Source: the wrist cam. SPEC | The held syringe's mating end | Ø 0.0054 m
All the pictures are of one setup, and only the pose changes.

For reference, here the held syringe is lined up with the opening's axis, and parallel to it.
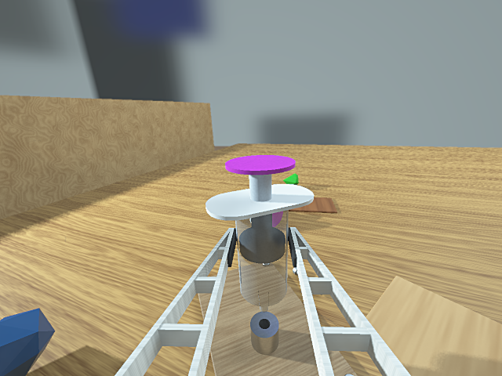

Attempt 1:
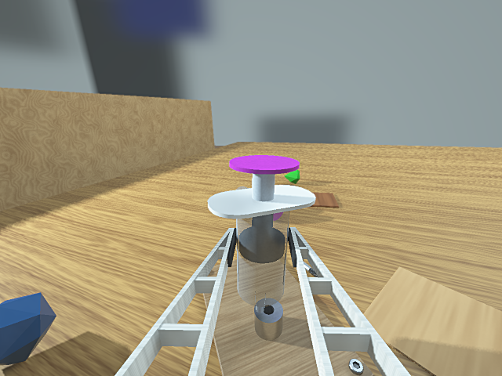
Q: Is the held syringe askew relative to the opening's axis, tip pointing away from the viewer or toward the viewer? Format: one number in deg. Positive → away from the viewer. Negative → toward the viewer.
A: 0
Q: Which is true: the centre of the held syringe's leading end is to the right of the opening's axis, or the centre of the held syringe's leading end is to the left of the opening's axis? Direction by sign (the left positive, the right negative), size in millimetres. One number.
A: 4.3
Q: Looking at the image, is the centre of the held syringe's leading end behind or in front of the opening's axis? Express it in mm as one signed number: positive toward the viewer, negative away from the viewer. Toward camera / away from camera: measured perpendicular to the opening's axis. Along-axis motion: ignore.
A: 2.2
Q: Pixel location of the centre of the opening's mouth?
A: (268, 309)
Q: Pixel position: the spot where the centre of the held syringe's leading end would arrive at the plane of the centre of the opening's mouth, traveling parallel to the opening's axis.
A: (260, 313)
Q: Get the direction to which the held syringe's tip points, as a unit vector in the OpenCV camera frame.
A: [-0.01, 0.95, 0.33]

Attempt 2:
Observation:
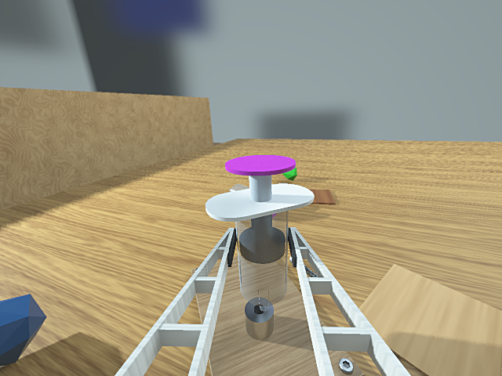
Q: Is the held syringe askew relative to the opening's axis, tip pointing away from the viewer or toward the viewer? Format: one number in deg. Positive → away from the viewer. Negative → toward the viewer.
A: 0
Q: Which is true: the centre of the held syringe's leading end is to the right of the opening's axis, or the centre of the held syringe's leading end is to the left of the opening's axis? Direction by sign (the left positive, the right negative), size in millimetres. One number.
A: -2.5
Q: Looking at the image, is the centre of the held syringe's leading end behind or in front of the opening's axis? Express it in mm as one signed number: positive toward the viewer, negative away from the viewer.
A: 0.5
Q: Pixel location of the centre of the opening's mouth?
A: (259, 309)
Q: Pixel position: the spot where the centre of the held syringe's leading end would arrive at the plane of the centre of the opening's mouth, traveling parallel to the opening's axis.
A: (264, 309)
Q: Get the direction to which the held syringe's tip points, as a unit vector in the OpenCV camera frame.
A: [0.04, 0.94, 0.34]

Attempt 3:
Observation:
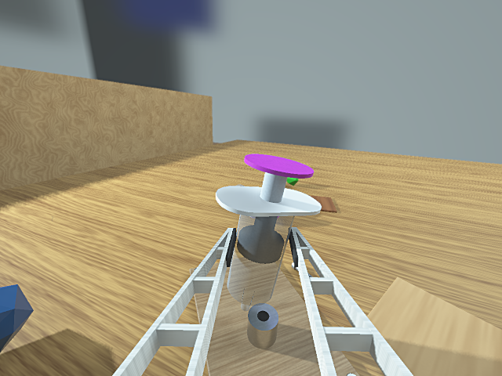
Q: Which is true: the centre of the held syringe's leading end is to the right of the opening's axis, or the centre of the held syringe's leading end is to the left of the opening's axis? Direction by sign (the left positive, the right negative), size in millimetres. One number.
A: 9.2
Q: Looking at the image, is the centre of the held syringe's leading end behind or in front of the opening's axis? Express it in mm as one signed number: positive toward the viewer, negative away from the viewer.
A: -3.6
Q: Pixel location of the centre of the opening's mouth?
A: (263, 315)
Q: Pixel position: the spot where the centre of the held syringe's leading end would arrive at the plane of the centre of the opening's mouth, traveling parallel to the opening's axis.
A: (245, 308)
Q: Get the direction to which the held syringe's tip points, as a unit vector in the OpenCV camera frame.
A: [-0.18, 0.93, 0.33]

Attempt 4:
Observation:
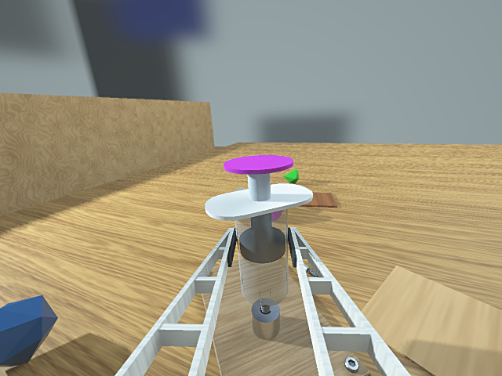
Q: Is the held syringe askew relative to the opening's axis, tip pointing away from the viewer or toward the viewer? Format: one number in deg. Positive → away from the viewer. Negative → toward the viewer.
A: 0
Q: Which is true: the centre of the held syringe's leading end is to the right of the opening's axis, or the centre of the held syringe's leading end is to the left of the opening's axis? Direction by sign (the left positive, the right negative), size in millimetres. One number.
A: -0.2
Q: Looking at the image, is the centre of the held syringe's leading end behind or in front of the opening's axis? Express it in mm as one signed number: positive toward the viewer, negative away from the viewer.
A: 3.6
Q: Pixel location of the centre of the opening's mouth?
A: (265, 309)
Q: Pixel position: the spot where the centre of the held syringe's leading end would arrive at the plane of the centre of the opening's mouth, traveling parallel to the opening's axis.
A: (266, 315)
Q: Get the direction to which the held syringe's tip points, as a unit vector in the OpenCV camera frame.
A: [0.06, 0.94, 0.32]

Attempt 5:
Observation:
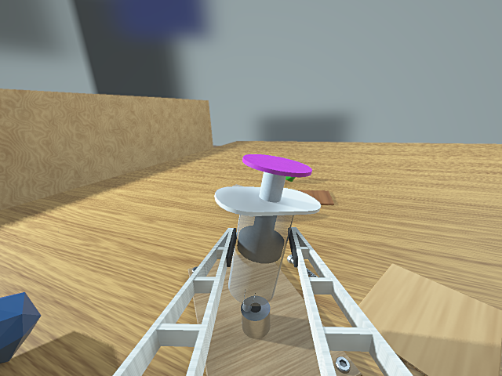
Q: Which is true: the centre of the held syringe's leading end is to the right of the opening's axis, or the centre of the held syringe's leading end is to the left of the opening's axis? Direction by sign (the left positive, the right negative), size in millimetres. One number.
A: 4.3
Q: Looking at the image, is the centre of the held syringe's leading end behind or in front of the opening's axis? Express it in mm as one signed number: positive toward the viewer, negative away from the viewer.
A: 0.7
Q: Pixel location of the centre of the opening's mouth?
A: (255, 307)
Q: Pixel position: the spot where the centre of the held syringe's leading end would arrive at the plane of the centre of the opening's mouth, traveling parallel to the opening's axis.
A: (246, 309)
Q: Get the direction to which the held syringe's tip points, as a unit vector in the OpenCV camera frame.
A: [-0.16, 0.93, 0.32]

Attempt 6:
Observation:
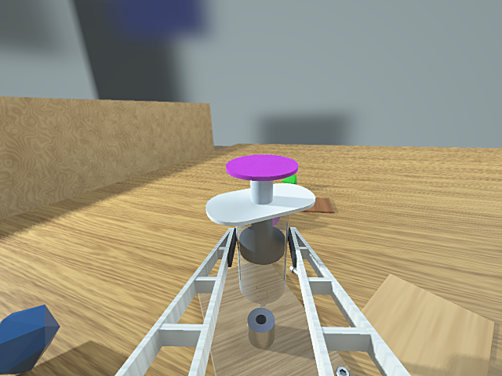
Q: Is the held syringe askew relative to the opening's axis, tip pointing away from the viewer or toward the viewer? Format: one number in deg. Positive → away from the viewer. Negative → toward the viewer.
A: 4
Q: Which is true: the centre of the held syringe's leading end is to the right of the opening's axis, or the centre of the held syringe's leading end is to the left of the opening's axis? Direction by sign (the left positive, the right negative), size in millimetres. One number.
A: -0.9
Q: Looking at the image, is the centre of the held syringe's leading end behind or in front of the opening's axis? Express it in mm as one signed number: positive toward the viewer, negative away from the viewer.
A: 0.9
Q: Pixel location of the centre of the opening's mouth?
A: (261, 319)
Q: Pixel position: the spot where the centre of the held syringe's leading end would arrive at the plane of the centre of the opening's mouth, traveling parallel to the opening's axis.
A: (262, 320)
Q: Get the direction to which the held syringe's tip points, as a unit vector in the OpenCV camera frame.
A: [0.02, 0.91, 0.41]

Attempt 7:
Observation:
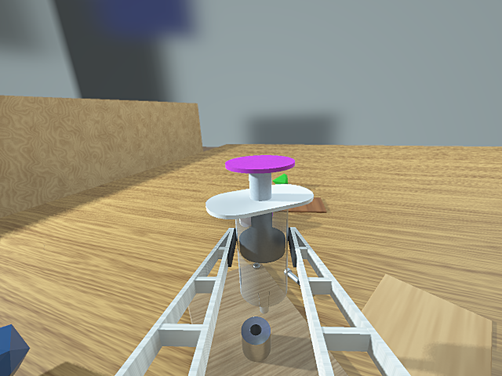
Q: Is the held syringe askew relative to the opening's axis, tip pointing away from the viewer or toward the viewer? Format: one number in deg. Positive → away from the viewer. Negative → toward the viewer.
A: -1
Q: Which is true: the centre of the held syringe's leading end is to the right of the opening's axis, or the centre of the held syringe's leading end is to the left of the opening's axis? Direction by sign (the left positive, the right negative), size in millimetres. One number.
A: -4.6
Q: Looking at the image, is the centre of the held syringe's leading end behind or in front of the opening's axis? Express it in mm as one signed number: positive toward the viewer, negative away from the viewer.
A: -2.7
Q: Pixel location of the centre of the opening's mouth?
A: (255, 329)
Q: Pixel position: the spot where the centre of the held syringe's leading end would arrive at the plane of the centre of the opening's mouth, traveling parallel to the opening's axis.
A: (264, 324)
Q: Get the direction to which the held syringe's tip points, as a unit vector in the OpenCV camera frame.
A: [0.04, 0.95, 0.31]
